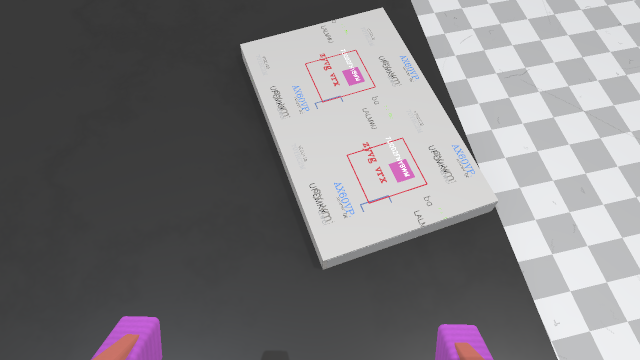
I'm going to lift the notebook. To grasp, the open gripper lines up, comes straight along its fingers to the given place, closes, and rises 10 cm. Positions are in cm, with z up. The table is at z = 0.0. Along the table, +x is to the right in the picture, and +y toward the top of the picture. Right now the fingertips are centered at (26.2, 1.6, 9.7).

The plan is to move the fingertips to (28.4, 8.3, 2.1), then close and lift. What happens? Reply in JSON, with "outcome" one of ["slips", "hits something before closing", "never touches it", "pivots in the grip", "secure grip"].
{"outcome": "never touches it"}

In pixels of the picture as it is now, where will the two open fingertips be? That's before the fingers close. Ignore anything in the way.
(273, 227) and (432, 231)

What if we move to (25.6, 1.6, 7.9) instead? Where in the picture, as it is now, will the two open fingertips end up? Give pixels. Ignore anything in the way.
(157, 350) and (403, 357)

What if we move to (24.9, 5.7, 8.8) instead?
(148, 216) and (375, 222)

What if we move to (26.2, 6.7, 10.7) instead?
(178, 163) and (423, 168)
